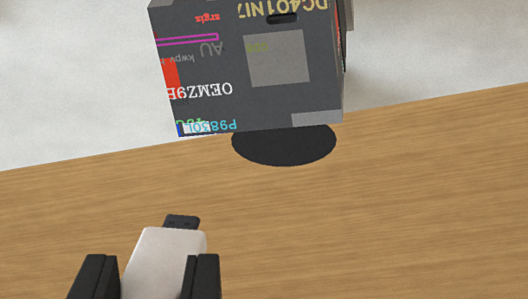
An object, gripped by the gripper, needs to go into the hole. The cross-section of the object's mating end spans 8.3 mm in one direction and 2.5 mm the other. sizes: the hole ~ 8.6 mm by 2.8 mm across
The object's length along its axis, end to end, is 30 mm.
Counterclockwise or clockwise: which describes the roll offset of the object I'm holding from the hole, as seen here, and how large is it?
Clockwise, 7°.

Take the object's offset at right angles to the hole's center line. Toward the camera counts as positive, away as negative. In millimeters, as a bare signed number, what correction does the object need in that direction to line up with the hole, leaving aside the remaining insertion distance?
36

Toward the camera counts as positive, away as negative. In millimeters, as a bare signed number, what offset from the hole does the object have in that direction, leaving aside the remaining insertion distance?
-36

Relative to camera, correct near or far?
Near

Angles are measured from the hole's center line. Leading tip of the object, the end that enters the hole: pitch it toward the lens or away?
Away

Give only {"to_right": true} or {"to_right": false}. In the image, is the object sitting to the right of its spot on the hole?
{"to_right": false}

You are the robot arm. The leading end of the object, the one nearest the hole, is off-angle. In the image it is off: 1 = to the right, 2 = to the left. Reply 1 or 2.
1
